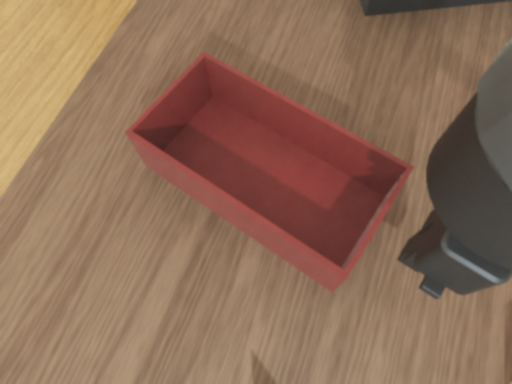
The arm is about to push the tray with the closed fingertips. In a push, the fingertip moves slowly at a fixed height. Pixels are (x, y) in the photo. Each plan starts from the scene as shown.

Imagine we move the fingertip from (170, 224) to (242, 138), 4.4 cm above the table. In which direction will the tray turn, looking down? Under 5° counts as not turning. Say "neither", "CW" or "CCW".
CW

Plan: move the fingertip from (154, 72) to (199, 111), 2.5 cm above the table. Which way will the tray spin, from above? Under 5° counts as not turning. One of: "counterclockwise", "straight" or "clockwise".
straight

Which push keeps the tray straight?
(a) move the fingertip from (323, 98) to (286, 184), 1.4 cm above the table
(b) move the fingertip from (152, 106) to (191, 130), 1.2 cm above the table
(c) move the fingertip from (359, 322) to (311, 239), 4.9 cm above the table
(b)

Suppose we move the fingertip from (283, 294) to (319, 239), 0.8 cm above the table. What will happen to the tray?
It slides, and turns counterclockwise by about 20° (seen from above).

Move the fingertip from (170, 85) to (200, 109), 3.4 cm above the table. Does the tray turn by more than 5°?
No.

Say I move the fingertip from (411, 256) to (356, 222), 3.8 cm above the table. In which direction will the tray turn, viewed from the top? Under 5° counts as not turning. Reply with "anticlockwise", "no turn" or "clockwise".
no turn

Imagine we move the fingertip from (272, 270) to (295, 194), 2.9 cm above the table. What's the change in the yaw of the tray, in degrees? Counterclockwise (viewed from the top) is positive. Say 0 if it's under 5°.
21

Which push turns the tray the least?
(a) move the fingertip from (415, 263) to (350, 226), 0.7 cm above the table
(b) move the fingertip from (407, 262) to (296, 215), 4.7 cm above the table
(a)
